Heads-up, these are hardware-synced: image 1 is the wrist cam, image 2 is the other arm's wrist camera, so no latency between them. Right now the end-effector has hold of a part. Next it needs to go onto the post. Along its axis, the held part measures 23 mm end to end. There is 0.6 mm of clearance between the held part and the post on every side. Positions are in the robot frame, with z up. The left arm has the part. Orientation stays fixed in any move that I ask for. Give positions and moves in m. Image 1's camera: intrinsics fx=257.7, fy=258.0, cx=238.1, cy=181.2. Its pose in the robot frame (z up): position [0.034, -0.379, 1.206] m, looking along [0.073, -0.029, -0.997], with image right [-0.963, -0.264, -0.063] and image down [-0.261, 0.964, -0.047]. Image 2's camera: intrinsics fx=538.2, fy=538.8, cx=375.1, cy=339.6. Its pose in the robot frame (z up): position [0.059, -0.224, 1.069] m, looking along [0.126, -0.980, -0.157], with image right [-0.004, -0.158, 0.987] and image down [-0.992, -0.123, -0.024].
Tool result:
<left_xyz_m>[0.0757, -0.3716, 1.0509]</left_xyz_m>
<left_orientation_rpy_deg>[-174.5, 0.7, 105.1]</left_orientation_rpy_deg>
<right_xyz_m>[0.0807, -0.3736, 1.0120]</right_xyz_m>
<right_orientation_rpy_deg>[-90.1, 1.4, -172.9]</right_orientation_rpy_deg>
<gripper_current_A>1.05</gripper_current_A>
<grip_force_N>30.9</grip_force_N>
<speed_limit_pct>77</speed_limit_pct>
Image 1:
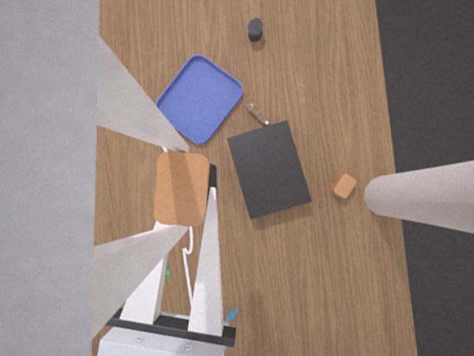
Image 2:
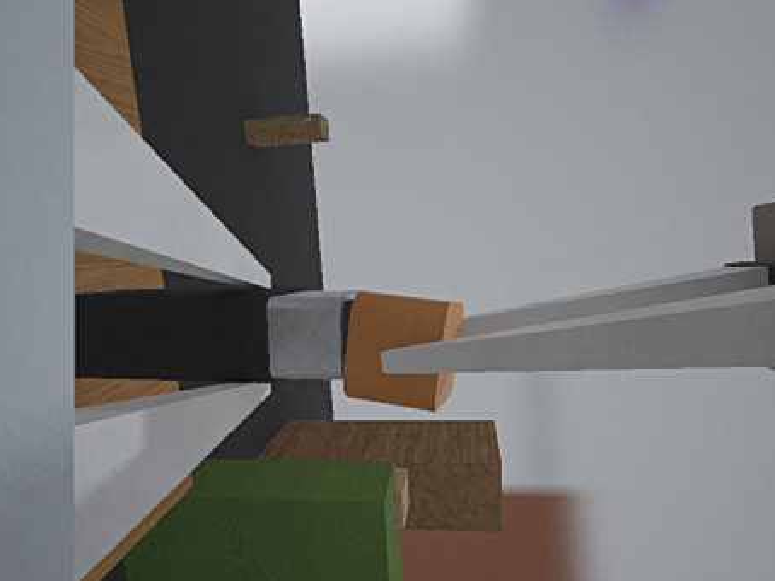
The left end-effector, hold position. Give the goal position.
[0.0757, -0.3716, 1.0509]
